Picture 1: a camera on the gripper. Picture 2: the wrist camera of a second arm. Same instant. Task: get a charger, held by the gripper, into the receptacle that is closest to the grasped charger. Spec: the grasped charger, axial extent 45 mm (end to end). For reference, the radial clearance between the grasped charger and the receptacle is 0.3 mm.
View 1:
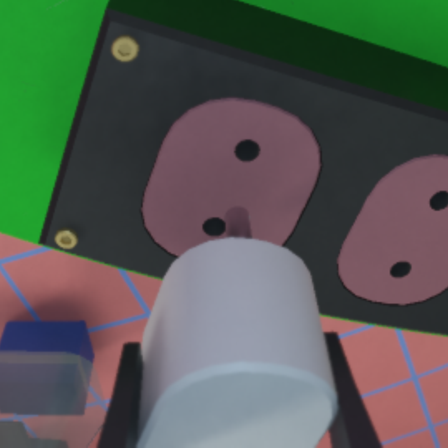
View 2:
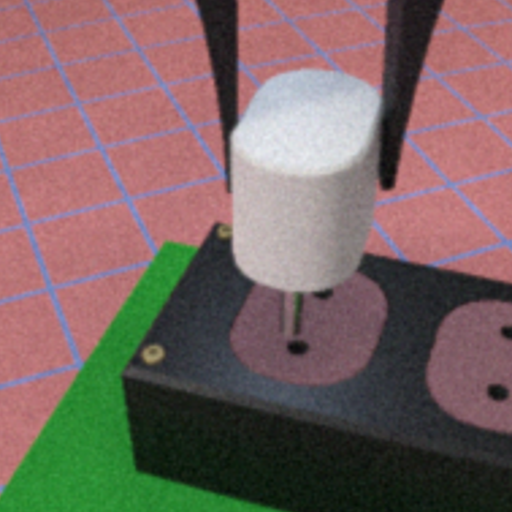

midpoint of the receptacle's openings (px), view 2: (310, 319)
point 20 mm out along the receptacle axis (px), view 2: (313, 247)
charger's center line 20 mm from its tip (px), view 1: (225, 328)
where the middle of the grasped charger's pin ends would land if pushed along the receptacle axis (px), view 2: (302, 340)
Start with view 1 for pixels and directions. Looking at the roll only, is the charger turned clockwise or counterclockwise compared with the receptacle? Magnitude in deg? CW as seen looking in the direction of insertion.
2 degrees counterclockwise
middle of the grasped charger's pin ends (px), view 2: (303, 300)
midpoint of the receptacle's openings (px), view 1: (230, 190)
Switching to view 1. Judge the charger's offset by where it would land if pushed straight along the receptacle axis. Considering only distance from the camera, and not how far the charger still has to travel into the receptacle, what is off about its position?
It is too far from the camera
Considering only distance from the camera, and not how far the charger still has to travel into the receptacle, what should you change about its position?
Move it closer to the camera
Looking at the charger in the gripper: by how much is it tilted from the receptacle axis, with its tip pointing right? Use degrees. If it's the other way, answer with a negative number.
0
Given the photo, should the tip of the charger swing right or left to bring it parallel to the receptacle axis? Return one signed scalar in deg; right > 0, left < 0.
0
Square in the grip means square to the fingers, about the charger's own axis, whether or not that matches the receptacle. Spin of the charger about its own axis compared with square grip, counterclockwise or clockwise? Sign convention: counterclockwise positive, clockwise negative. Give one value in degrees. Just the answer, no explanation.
-19
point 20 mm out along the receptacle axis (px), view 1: (235, 252)
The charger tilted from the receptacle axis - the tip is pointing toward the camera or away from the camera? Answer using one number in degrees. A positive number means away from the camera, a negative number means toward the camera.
-1
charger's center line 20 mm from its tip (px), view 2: (306, 223)
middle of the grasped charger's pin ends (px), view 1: (221, 253)
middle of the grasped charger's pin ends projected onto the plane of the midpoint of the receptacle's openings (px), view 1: (219, 218)
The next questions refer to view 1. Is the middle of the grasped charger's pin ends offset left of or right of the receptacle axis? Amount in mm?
3 mm left
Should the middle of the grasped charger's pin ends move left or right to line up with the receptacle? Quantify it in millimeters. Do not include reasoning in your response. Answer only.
3 mm right
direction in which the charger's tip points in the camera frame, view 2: [-0.01, 0.76, 0.65]
